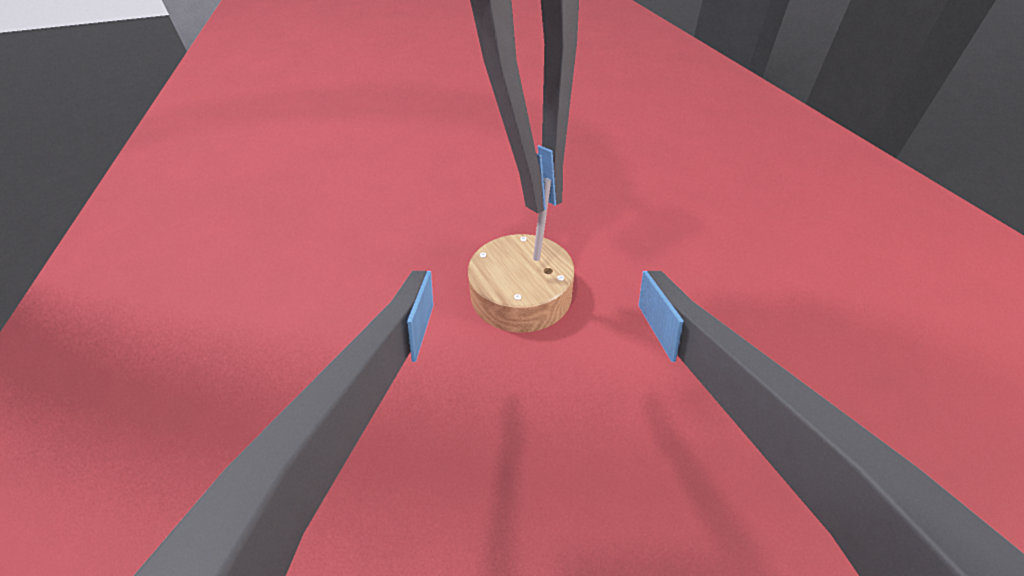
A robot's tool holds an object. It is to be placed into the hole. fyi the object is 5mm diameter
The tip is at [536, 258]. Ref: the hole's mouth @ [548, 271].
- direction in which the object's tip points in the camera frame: [-0.06, 0.78, 0.62]
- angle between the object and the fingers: 11.1°
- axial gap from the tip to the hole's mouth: 16.1 mm
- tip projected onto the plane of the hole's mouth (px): [536, 276]
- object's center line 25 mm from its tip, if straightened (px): [537, 229]
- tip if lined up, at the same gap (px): [548, 253]
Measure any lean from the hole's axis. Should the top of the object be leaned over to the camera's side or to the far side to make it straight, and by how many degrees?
To the camera's side, 7.2 degrees.
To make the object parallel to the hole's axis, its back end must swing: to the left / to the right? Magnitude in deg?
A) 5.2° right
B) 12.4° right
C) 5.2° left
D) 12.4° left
C
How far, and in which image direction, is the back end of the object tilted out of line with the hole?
5.2° to the right
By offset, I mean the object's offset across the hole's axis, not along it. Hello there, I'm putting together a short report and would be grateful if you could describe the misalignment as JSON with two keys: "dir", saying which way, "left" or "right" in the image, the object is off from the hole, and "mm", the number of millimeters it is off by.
{"dir": "left", "mm": 8.3}
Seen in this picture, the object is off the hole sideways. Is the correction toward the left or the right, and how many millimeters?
Toward the right, 8.3 mm
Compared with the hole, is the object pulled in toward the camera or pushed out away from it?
Pulled in
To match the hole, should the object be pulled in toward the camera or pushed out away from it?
Pushed out
